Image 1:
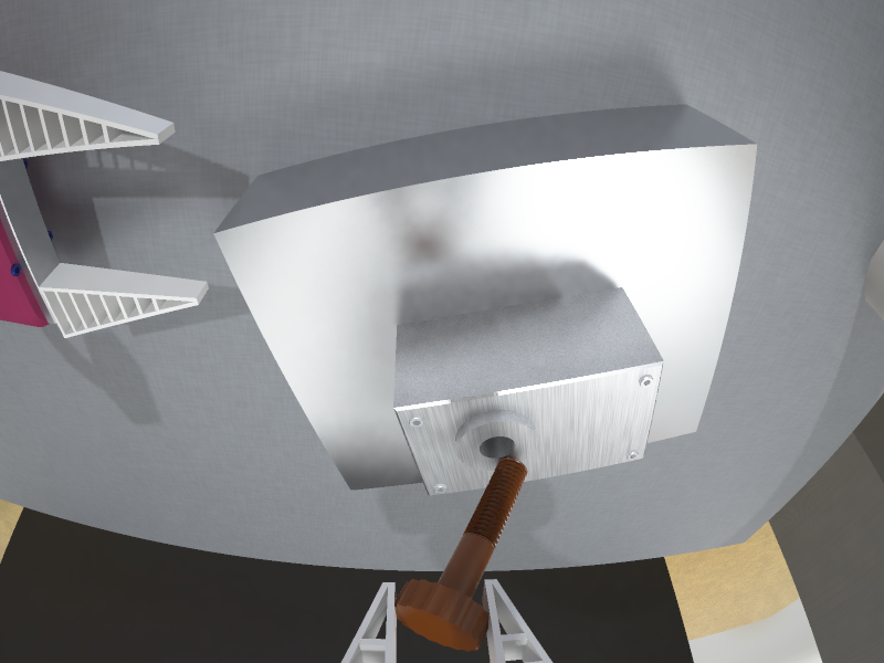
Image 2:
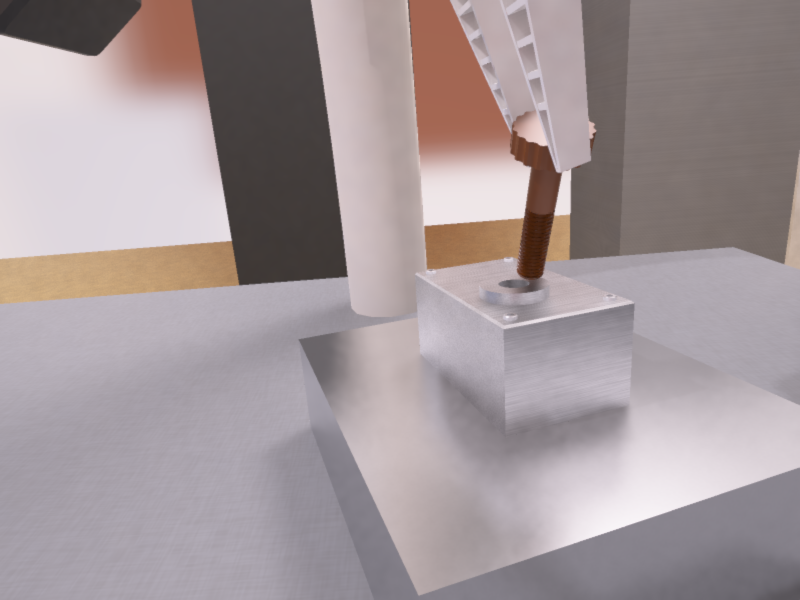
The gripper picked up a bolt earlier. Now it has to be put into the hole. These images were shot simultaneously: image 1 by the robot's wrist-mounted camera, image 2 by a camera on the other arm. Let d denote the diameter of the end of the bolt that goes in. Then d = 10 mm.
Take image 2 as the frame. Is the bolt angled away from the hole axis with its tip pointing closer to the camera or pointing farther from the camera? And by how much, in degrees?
farther, 27 degrees
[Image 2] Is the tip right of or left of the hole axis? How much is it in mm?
right, 5.7 mm
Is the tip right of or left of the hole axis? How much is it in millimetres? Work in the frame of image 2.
right, 5.7 mm
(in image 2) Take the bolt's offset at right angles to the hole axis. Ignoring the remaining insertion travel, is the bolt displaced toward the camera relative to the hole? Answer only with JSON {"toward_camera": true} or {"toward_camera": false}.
{"toward_camera": false}
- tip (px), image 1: [513, 467]
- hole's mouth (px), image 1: [497, 447]
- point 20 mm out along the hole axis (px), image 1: [505, 505]
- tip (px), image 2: [529, 271]
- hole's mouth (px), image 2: [513, 283]
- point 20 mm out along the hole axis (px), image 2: [513, 227]
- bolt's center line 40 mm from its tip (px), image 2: [545, 176]
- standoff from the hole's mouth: 2.2 mm
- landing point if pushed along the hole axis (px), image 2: [529, 277]
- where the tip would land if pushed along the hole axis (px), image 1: [512, 461]
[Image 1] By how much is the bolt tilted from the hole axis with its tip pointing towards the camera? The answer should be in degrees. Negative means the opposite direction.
-8
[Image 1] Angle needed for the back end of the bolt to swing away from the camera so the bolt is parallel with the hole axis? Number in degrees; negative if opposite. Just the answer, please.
8
